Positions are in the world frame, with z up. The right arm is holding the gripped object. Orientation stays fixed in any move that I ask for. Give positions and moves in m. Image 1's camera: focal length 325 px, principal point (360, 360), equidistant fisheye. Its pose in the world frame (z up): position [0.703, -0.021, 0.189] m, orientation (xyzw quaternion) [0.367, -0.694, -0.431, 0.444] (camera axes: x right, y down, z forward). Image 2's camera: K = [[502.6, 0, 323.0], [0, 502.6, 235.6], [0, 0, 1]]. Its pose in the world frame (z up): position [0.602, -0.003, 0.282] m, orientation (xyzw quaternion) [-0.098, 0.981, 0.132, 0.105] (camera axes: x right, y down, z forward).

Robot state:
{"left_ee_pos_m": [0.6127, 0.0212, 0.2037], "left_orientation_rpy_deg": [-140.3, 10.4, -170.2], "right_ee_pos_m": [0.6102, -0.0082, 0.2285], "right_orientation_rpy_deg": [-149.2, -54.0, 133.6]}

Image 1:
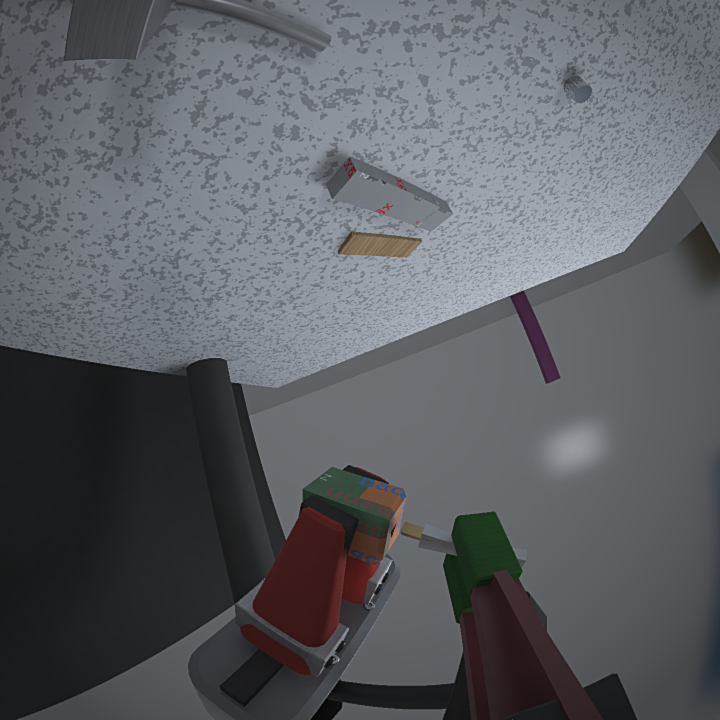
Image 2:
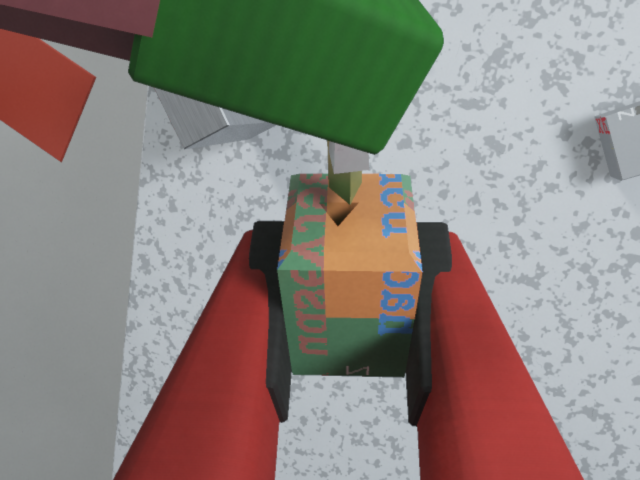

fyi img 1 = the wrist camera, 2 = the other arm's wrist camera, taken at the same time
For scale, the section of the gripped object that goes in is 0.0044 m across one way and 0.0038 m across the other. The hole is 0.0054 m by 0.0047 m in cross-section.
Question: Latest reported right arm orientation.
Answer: [-149.2, -54.0, 133.6]

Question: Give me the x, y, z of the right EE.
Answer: [0.6102, -0.0082, 0.2285]

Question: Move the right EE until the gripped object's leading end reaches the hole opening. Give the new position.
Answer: [0.6109, -0.0056, 0.2283]
